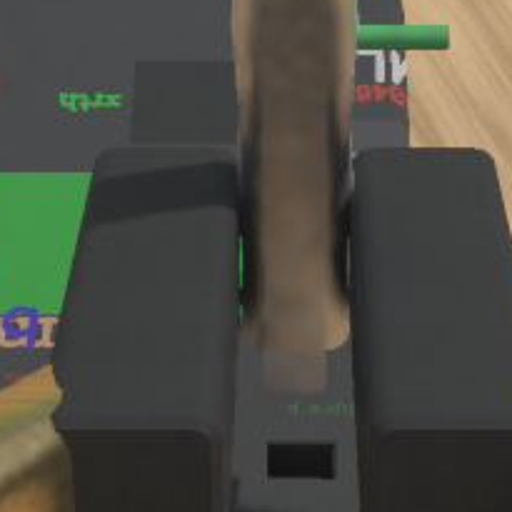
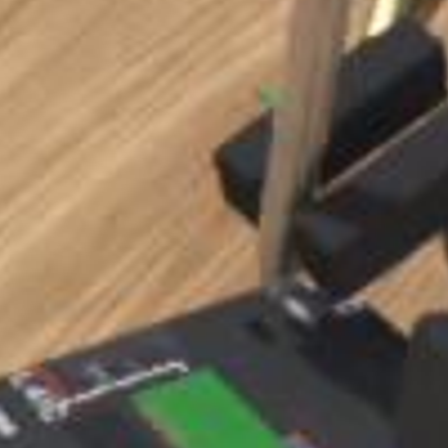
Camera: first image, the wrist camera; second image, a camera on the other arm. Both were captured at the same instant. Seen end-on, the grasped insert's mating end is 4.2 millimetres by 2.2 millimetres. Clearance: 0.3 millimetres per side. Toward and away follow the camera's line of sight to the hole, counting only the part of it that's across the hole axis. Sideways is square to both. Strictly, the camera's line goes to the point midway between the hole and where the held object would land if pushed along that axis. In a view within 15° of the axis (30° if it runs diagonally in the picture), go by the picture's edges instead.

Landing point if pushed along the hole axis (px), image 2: (258, 335)
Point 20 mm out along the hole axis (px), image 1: (303, 307)
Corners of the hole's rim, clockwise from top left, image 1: (267, 442), (334, 442), (334, 477), (267, 477)
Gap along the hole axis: 8.5 mm
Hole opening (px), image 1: (300, 460)
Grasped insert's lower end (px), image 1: (294, 383)

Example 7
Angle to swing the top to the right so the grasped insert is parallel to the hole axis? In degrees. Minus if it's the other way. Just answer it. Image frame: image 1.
0

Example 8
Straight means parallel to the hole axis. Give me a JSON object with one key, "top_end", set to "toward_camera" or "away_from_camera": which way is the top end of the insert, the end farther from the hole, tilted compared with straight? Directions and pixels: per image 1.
{"top_end": "away_from_camera"}

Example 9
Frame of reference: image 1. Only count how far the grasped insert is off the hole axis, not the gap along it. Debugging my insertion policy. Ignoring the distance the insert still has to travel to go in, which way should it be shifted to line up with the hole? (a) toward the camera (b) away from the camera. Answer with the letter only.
a

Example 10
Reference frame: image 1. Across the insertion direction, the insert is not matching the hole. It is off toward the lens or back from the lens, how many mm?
Back from the lens, 1.3 mm.
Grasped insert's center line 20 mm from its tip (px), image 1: (294, 168)
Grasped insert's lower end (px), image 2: (273, 290)
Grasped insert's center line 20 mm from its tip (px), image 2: (291, 183)
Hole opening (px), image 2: (263, 331)
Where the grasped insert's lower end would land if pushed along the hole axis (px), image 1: (294, 444)
